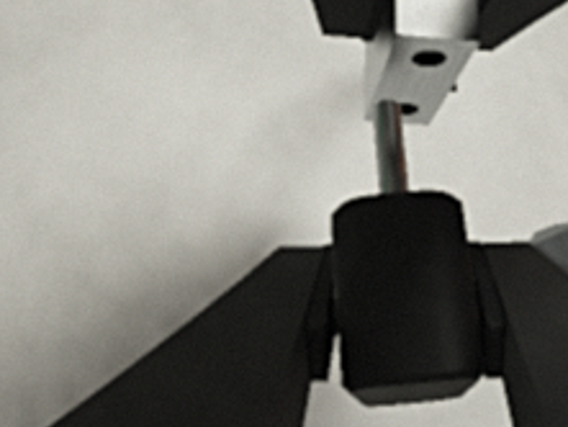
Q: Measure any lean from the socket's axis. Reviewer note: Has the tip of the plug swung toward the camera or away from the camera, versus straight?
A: The tip has swung 5° away from the camera.
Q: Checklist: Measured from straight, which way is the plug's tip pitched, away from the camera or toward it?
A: The tip is pitched 5° away from the camera.
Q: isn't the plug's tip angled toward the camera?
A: no
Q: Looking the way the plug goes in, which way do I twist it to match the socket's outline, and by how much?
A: Clockwise, 12°
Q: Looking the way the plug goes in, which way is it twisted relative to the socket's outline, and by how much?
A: Counterclockwise, 12°
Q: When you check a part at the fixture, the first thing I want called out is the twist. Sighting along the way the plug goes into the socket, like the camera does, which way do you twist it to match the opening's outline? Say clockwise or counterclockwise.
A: clockwise
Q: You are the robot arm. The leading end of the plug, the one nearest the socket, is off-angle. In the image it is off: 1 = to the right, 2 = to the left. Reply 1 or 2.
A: 2
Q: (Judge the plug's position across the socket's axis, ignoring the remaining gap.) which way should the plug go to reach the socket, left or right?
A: right
